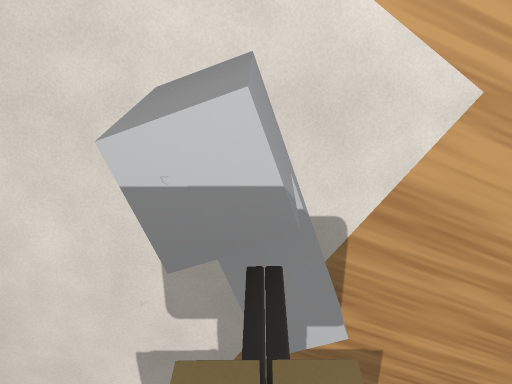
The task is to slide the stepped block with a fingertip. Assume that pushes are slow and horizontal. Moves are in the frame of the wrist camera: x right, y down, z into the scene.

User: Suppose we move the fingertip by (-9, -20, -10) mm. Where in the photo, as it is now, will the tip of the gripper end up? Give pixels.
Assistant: (226, 223)

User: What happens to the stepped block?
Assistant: It slides along with almost no turn.
